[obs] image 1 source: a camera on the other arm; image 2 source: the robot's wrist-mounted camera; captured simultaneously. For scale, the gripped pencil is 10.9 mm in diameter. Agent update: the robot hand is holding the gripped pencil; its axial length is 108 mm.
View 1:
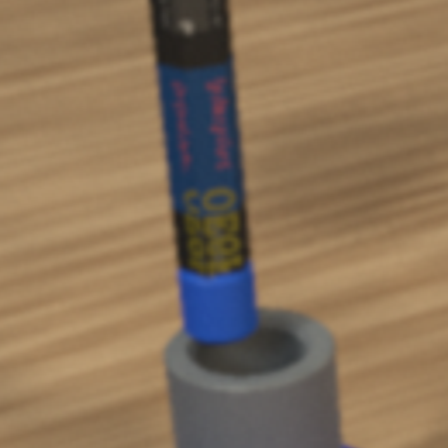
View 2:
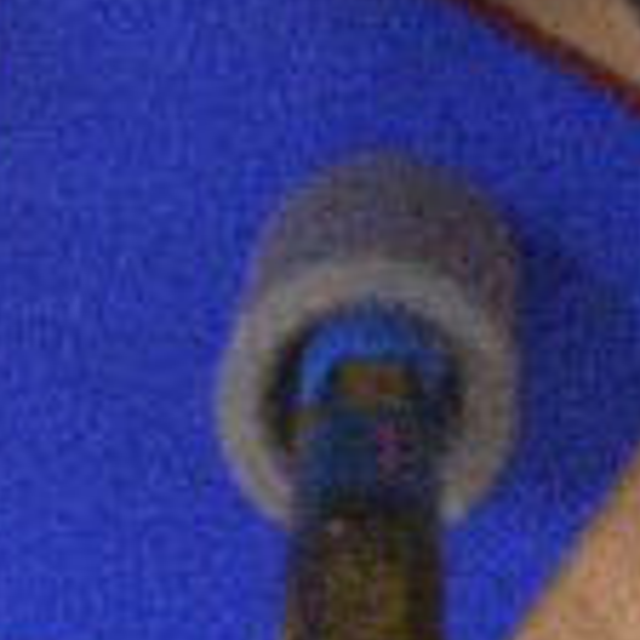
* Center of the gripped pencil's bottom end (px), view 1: (221, 330)
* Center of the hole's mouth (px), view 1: (249, 345)
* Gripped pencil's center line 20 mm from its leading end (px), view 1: (208, 201)
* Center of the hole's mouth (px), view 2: (365, 408)
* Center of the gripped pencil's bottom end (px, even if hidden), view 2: (370, 368)
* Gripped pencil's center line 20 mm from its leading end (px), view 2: (367, 455)
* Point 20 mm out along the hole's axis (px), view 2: (352, 497)
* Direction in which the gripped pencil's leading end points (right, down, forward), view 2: [0.10, -0.52, 0.85]
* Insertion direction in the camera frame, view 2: [0.13, -0.52, 0.85]
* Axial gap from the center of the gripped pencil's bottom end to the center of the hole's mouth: 0.2 cm
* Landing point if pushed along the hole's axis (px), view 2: (371, 360)
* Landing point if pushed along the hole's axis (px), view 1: (222, 343)
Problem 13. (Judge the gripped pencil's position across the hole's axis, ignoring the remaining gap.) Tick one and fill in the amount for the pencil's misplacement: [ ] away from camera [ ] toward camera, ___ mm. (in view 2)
Toward camera, 4 mm
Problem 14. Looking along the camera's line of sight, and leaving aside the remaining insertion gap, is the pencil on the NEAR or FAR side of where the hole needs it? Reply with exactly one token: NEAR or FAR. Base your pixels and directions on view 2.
NEAR
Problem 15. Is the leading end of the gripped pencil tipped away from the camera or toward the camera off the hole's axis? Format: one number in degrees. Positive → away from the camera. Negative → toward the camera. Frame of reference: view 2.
0
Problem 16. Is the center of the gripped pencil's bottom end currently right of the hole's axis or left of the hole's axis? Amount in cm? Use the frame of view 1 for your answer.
0.4 cm left
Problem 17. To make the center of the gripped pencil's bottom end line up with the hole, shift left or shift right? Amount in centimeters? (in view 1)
0.4 cm right
